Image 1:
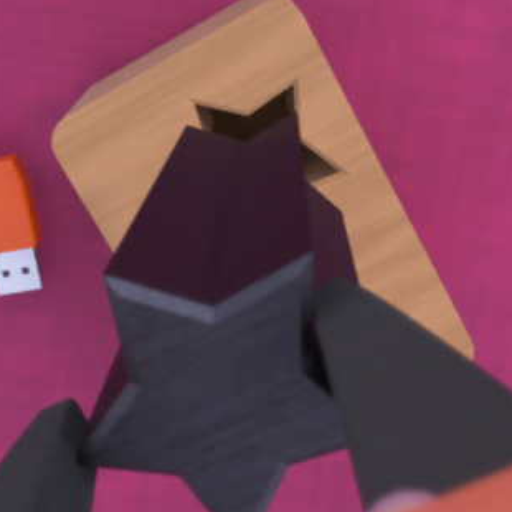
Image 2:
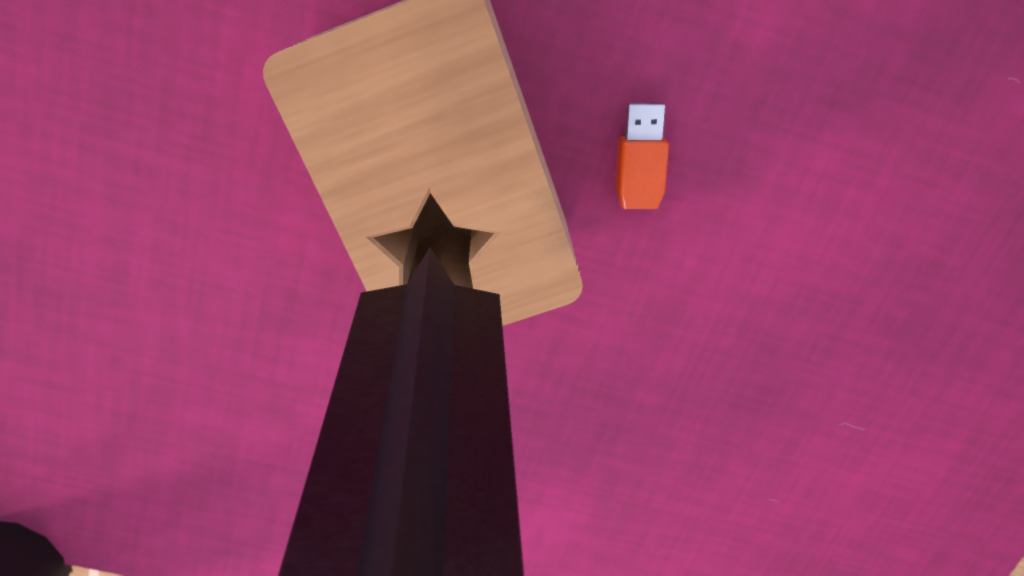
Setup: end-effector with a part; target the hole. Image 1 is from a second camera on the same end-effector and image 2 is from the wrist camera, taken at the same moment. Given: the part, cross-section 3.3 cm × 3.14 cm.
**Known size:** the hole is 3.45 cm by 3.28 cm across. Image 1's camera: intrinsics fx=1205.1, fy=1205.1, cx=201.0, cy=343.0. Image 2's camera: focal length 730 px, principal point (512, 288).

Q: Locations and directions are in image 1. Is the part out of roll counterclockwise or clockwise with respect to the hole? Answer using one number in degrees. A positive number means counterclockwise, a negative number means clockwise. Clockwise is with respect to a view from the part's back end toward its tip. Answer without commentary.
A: -4
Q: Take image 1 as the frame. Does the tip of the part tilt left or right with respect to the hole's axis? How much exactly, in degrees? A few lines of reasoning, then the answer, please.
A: Tip at (250, 192)
50 mm back along its center line: (242, 254)
If it were straight, that would be at (255, 262)
The difference has a component of 12.8 px left
At about 6.75 px/mm, that's 12.8 / 6.75 = 1.9 mm
Its back end leans asin(1.9 / 50) = 2° that way, so its tip points right
So: Right, 2 deg
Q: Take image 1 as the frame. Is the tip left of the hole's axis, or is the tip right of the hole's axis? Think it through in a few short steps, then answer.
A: Tip at (250, 192), hole at (256, 162)
Gap along the axis ≈ 34.0 mm
Pushed straight in, it lands at (248, 159)
Its miss has a component of 8.0 px left
Scale that way ≈ 4.67 px/mm
Offset = 8.0 / 4.67 = 1.7 mm
So: Left
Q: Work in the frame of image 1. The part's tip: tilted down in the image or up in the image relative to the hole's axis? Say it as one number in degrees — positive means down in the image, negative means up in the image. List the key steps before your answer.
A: Tip at (250, 192)
50 mm back along its center line: (242, 254)
If it were straight, that would be at (255, 262)
The difference has a component of 8.2 px up in the image
At about 6.53 px/mm, that's 8.2 / 6.53 = 1.3 mm
Its back end leans asin(1.3 / 50) = 1° that way, so its tip points down in the image
So: 1
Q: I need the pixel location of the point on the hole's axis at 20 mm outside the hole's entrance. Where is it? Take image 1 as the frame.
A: (258, 181)
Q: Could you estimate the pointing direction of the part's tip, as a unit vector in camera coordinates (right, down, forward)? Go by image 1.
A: [0.06, -0.30, 0.95]
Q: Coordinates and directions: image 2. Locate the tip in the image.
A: (431, 310)
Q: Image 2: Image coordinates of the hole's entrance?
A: (434, 254)
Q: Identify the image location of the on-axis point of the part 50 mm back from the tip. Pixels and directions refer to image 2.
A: (418, 439)
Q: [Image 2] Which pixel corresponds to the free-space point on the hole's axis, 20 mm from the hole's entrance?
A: (429, 283)
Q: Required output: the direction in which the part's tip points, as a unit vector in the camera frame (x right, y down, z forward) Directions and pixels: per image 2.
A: [-0.05, -0.44, 0.90]
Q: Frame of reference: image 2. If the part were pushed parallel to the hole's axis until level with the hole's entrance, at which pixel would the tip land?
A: (440, 258)
